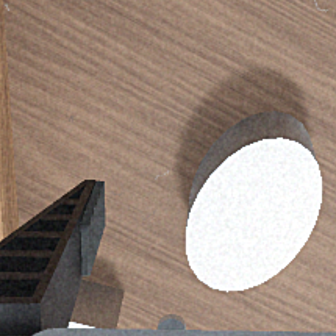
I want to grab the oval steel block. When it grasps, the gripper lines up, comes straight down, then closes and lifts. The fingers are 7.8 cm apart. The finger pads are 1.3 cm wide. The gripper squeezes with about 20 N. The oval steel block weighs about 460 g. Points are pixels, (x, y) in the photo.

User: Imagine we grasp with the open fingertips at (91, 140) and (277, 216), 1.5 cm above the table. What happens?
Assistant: A finger hits the oval steel block on the way in.
